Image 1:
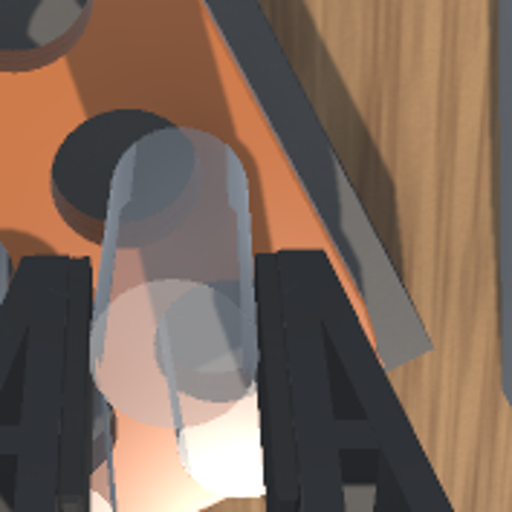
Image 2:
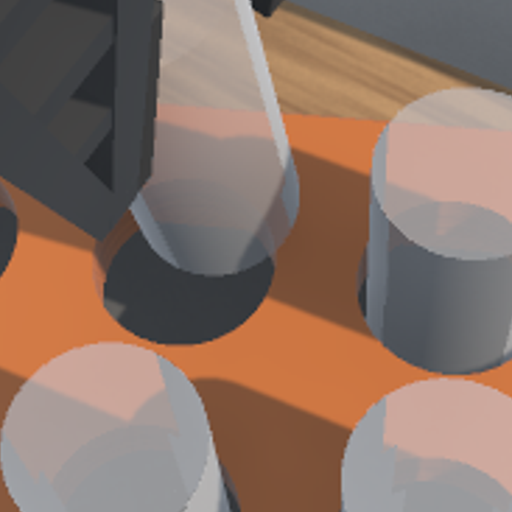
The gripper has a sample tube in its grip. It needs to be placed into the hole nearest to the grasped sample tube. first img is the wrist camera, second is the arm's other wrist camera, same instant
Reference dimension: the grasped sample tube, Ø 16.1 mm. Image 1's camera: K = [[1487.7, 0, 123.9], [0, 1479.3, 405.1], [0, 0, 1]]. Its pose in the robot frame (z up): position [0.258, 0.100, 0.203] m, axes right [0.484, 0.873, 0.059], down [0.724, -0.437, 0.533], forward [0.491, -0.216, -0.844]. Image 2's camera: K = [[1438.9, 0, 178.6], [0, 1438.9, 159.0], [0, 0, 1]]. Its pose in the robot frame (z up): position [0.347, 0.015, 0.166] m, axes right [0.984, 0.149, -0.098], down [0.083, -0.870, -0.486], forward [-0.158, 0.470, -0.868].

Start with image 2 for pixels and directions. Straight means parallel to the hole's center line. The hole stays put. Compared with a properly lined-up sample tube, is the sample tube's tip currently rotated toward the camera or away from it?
The tip is rotated 3° away from the camera.
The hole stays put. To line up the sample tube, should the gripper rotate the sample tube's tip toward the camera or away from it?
Rotate the tip 3° toward the camera.
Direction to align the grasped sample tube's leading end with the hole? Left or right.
Left
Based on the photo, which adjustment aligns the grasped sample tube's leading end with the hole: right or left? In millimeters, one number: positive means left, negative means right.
+4.6
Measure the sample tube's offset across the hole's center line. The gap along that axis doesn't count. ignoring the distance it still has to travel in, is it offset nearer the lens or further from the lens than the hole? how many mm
further from the lens, 4.2 mm
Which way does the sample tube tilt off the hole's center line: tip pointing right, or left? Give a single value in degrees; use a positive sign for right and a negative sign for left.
+6
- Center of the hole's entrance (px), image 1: (126, 180)
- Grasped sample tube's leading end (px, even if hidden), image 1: (179, 188)
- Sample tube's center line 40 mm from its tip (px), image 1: (173, 348)
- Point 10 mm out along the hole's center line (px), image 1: (131, 216)
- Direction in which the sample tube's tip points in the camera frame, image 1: [0.05, -0.51, 0.86]
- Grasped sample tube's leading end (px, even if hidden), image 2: (219, 202)
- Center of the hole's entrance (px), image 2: (183, 259)
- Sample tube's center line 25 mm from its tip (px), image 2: (171, 83)
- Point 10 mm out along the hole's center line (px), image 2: (172, 213)
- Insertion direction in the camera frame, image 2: [0.10, 0.49, 0.87]
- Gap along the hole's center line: 2.6 mm
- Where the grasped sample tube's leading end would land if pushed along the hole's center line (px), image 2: (221, 214)
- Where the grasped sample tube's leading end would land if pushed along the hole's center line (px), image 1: (177, 180)
